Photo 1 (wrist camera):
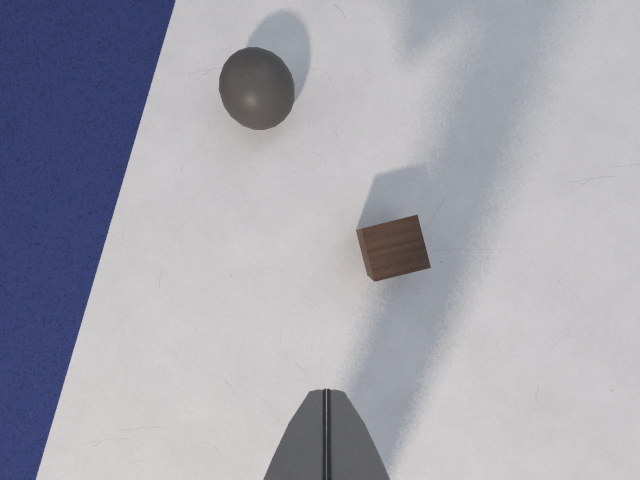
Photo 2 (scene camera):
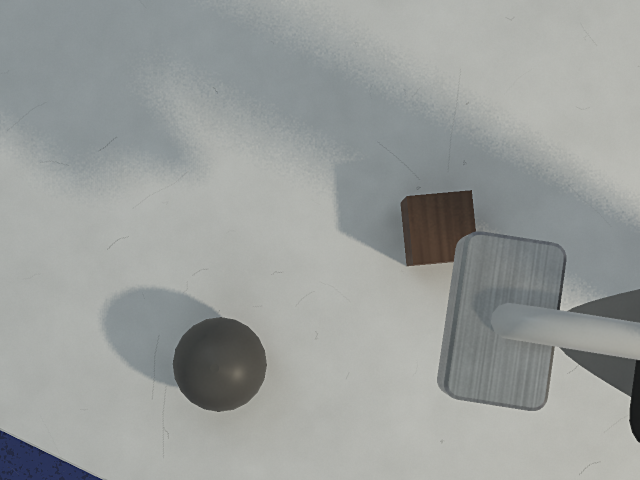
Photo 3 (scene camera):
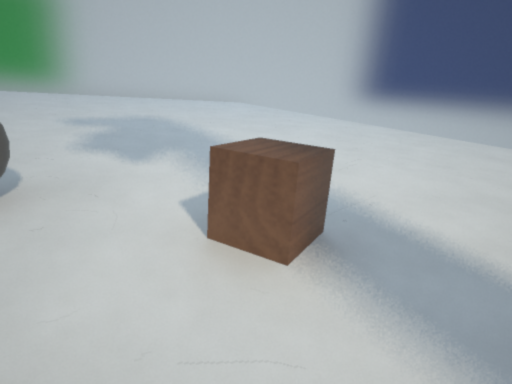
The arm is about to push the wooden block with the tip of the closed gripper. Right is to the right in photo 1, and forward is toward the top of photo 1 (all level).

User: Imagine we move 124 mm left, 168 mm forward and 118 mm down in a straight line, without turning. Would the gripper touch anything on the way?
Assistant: No.
